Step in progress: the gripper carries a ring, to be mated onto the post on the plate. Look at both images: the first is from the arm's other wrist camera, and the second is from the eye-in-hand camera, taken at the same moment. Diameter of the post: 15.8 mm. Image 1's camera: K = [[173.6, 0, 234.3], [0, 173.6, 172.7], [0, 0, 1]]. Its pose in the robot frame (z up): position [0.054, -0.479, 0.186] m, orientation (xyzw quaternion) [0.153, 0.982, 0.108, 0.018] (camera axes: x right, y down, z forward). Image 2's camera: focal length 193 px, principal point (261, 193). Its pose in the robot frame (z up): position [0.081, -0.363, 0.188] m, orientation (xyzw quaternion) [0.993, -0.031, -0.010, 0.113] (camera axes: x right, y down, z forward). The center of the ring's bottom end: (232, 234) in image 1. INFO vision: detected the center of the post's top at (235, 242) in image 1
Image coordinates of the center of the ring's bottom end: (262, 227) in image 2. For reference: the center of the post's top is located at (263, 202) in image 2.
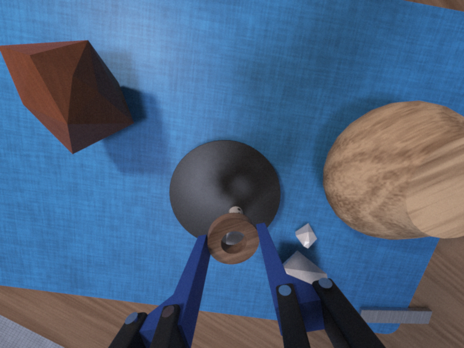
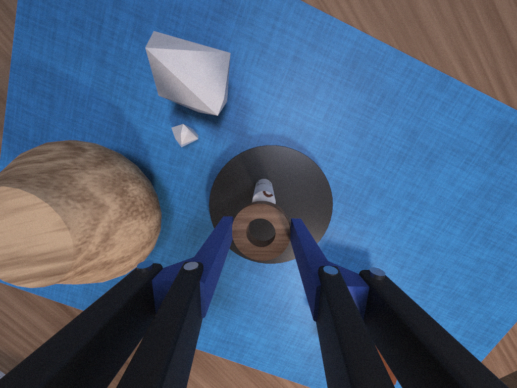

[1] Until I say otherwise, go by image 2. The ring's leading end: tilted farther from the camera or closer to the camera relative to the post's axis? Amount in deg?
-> 4° farther

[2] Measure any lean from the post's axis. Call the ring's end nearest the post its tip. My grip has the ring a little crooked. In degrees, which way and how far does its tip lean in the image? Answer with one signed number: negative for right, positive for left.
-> -7°

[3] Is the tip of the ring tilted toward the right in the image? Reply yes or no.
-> yes

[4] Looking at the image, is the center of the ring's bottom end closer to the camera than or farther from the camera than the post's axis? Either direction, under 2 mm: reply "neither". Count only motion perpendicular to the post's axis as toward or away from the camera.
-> farther

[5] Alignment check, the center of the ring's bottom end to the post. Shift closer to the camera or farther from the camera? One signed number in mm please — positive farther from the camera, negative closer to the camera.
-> -13.7
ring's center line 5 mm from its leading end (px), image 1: (233, 238)
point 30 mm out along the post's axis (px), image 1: (236, 271)
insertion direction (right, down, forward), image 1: [0.00, -0.22, 0.98]
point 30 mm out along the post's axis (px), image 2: (263, 218)
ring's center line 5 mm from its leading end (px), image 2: (261, 230)
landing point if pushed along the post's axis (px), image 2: (262, 221)
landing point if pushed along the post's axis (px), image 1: (232, 226)
